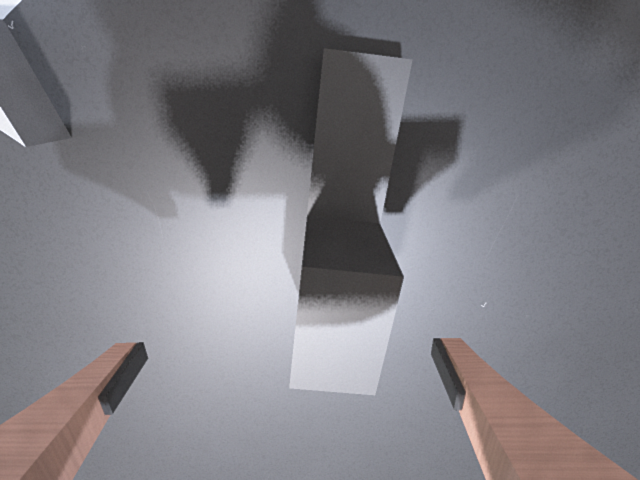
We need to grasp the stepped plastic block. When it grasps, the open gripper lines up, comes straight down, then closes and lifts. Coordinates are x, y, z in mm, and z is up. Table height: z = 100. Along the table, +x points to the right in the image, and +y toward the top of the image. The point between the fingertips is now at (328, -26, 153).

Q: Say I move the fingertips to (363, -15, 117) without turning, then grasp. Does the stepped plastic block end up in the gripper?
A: Yes.

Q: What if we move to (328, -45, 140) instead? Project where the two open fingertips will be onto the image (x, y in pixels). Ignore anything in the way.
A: (176, 365) and (412, 362)

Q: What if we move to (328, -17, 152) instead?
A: (142, 320) and (434, 316)

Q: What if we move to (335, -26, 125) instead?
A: (203, 293) and (426, 290)

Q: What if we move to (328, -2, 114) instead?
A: (184, 219) and (407, 215)

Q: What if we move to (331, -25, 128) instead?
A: (190, 295) and (420, 292)

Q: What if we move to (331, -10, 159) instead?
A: (137, 314) and (461, 309)

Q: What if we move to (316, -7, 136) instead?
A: (122, 261) and (383, 257)
